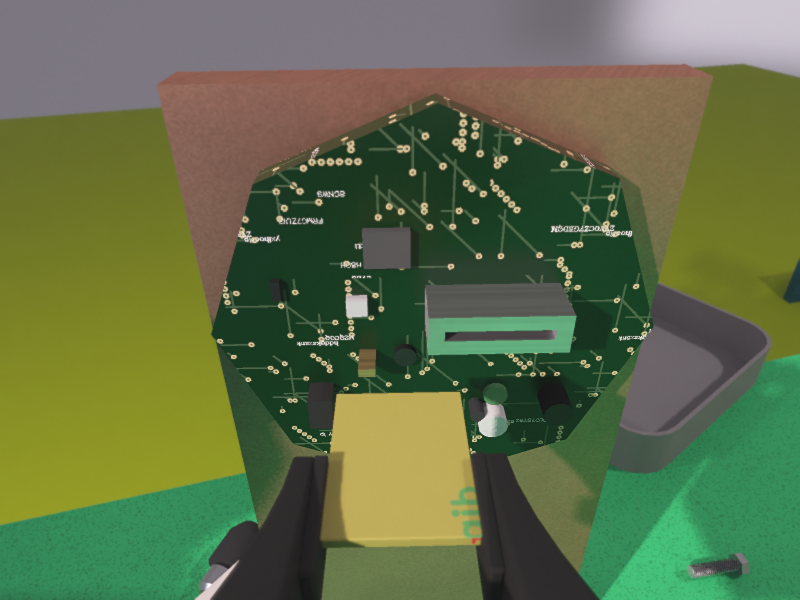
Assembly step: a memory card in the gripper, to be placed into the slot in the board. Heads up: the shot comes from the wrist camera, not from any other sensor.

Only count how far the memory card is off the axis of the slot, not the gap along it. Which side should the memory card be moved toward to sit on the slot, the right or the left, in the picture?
right
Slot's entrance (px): [500, 335]
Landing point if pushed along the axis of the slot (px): [397, 344]
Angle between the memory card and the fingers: 0°
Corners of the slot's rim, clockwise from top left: [445, 331], [557, 329], [555, 339], [444, 341]
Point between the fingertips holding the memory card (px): [400, 473]
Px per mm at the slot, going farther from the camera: 3.6
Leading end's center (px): [398, 396]
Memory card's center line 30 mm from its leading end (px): [401, 531]
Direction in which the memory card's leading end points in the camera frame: [-0.02, -0.54, 0.84]
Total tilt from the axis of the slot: 0°
